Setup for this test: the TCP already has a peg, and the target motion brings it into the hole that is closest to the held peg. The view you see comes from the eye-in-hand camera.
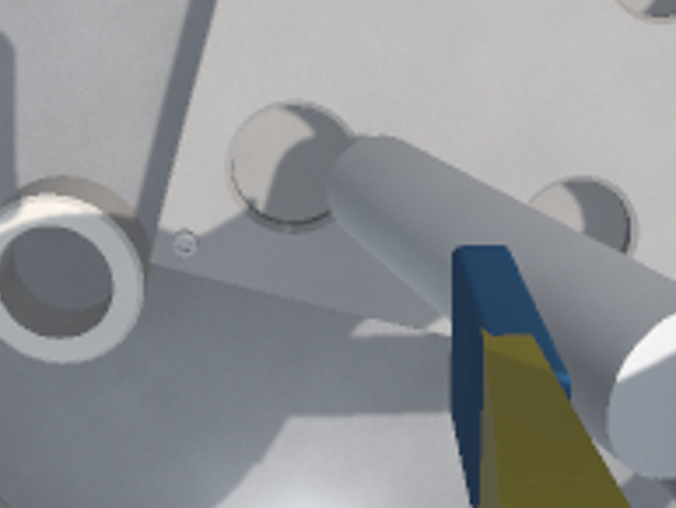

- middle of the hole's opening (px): [293, 168]
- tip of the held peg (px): [379, 188]
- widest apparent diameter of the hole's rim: 125 px
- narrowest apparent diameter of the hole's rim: 120 px
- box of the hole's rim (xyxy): [231, 107, 355, 227]
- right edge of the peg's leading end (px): [429, 184]
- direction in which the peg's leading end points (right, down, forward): [-0.32, -0.09, 0.94]
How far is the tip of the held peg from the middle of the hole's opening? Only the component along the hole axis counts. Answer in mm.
Unclear from nearly end-on: probably 0 to 15 mm. A look from the side would settle it.
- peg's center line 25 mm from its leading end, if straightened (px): [395, 234]
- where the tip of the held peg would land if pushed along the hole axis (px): [374, 174]
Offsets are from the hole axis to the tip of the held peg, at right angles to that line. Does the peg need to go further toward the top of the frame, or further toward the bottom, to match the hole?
Further toward the top
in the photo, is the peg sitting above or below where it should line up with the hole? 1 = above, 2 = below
2
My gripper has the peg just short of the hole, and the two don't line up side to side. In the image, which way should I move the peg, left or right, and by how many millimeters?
Left, 13.8 mm
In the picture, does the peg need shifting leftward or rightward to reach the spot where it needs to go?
It needs shifting leftward.
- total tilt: 13.9 degrees
